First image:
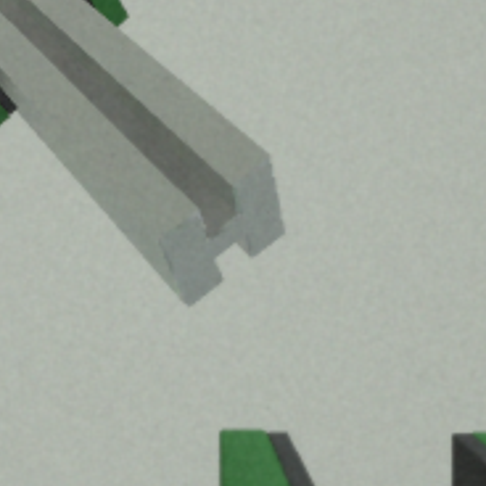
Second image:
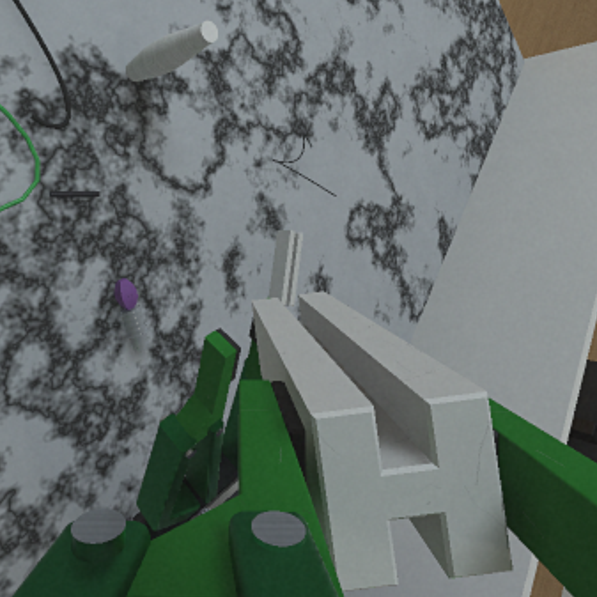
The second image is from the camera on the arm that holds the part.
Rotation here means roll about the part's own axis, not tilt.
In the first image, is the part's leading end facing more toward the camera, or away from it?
Toward

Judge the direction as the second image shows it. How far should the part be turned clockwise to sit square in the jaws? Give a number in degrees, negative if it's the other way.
8
